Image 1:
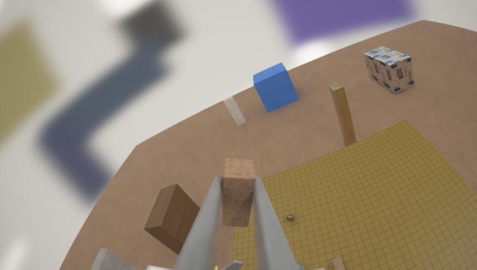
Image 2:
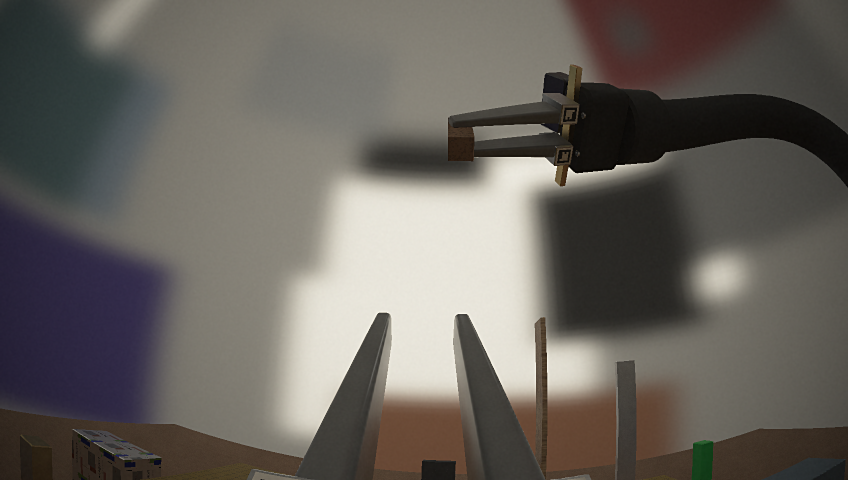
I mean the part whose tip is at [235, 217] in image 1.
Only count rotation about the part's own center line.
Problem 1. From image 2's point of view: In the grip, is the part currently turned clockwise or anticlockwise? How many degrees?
Clockwise, 0.6 degrees
